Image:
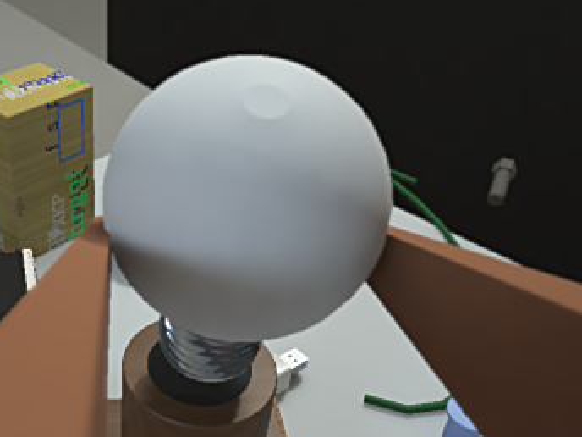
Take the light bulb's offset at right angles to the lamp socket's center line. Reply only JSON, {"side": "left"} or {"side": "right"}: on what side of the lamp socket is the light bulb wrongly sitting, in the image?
{"side": "right"}
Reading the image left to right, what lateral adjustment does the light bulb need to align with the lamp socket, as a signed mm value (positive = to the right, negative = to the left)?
-2 mm
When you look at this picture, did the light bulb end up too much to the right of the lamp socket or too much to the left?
right
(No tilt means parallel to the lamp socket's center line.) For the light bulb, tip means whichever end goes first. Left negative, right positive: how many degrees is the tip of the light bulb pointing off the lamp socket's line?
-3°
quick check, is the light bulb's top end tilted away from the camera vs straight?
no
